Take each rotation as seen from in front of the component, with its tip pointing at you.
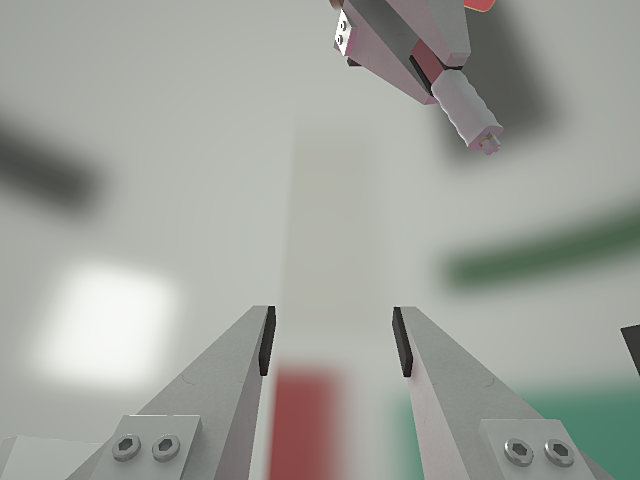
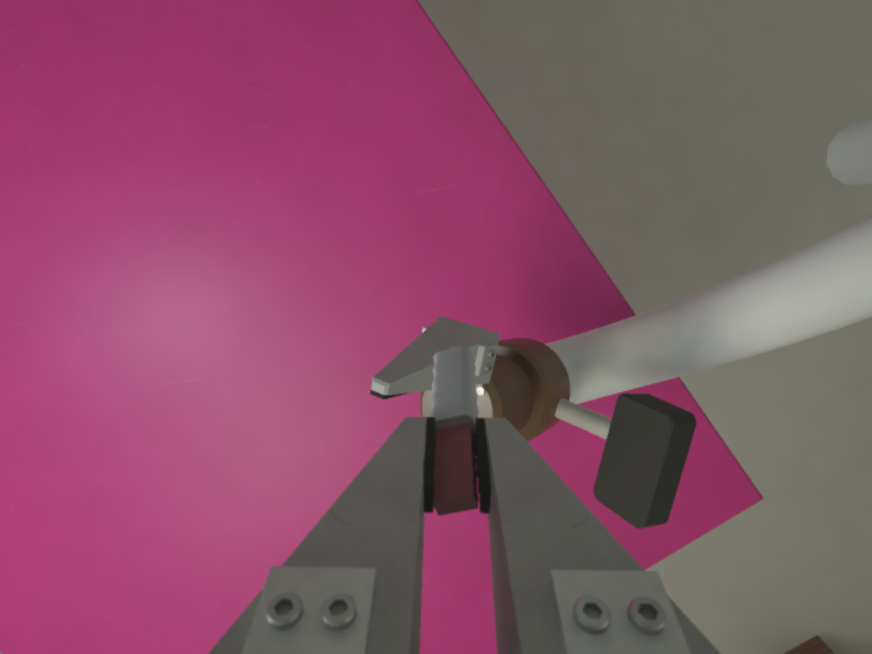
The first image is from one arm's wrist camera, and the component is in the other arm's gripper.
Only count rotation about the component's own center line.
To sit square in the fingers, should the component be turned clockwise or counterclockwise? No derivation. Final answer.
Counterclockwise

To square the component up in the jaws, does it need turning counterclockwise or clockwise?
Counterclockwise
